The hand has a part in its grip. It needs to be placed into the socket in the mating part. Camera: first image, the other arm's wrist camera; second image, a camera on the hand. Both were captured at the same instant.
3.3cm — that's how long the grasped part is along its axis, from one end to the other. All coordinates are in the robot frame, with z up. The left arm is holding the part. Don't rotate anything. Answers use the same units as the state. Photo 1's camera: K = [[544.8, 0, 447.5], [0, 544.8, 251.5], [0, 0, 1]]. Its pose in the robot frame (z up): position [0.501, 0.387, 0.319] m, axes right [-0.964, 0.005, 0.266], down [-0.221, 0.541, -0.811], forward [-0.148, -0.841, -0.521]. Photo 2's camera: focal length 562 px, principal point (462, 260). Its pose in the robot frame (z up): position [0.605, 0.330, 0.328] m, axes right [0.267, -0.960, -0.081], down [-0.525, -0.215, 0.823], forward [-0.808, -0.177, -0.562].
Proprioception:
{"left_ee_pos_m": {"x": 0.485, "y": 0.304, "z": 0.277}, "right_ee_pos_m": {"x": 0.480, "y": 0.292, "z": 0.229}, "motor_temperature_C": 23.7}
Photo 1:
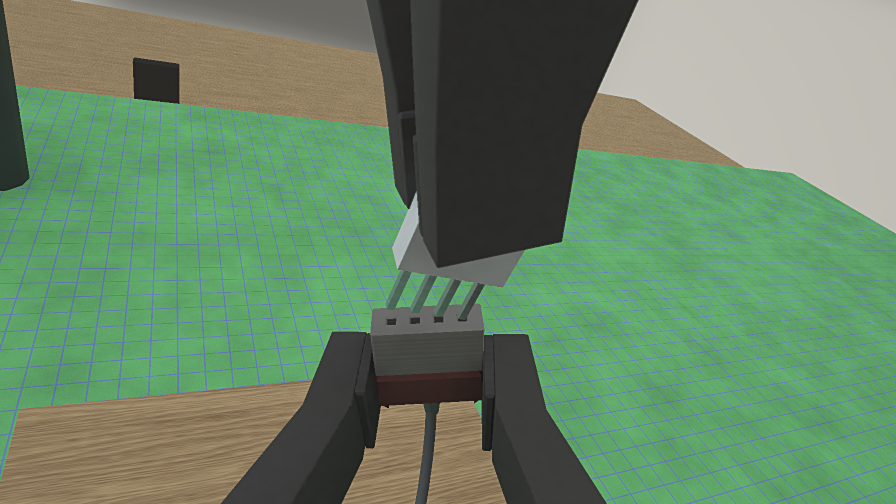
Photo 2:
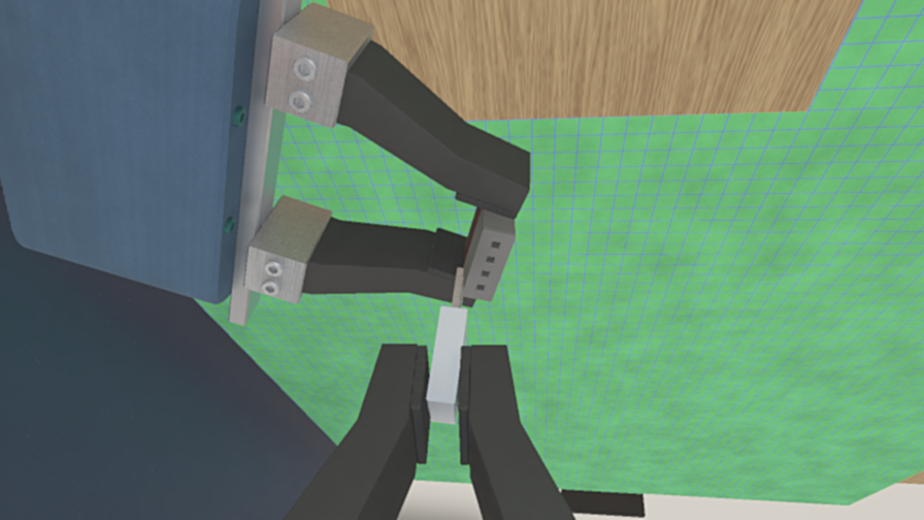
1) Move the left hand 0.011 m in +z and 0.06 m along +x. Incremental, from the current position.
{"x": 0.060, "y": 0.000, "z": 0.011}
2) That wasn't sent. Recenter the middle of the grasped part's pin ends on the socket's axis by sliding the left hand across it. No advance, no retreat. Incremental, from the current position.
{"x": 0.000, "y": -0.007, "z": 0.000}
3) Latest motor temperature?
23.7 C
